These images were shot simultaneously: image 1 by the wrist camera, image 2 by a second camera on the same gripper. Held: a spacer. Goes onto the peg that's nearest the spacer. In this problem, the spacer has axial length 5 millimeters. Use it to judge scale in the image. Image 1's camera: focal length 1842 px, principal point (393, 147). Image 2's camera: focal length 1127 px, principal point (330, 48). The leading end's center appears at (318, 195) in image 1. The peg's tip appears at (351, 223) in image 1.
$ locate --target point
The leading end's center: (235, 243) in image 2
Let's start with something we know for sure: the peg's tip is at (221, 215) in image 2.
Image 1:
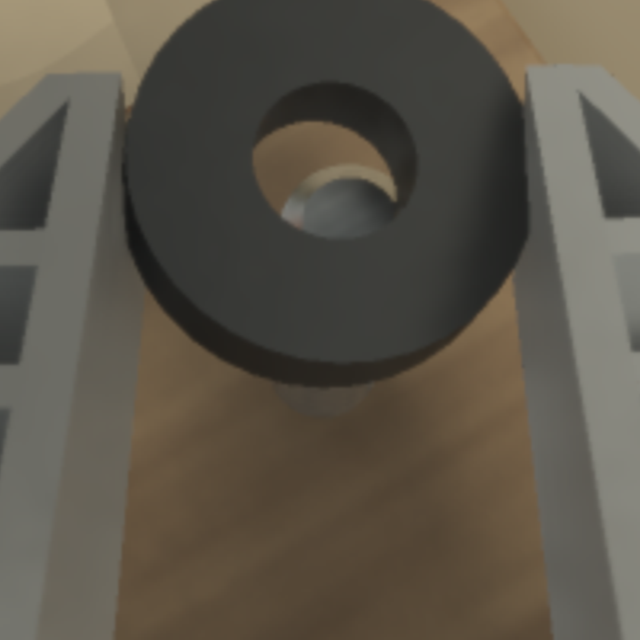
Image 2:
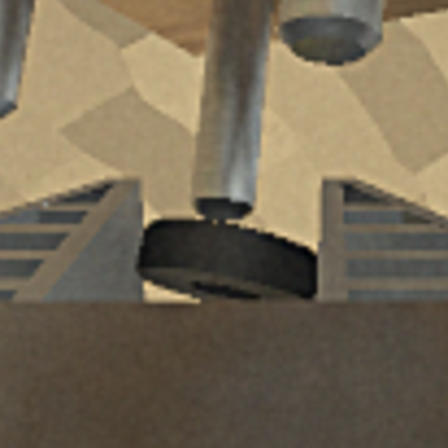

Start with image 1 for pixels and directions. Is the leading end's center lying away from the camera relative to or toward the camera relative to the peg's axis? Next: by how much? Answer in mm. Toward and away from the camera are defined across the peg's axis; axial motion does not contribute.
Away, 0.2 mm
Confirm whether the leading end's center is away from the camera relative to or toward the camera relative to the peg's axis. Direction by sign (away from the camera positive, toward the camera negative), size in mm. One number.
0.2
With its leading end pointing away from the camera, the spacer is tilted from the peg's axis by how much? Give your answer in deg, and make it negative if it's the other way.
-2
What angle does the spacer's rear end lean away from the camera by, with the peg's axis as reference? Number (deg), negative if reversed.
2
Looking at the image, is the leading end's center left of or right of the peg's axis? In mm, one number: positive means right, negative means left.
-1.9
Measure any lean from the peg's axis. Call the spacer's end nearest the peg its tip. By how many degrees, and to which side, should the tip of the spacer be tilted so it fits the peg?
7° to the right
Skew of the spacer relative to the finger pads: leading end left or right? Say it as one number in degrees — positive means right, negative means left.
-10
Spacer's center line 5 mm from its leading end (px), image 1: (335, 159)
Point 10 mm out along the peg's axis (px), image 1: (365, 154)
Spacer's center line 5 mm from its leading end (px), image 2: (225, 291)
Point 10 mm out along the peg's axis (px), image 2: (211, 312)
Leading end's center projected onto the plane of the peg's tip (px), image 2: (238, 218)
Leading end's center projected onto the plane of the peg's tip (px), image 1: (315, 213)
